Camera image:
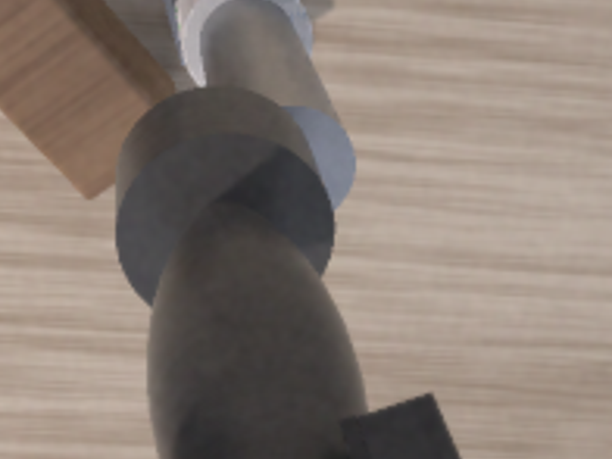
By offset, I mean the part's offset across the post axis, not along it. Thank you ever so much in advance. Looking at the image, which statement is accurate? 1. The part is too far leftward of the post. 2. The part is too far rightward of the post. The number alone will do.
1
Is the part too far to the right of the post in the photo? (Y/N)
N
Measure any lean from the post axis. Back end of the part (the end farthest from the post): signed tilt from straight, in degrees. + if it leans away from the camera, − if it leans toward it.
3°
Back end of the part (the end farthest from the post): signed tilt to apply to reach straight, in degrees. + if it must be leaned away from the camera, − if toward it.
-3°
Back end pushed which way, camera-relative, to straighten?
Toward the camera.
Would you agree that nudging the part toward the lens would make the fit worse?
Yes
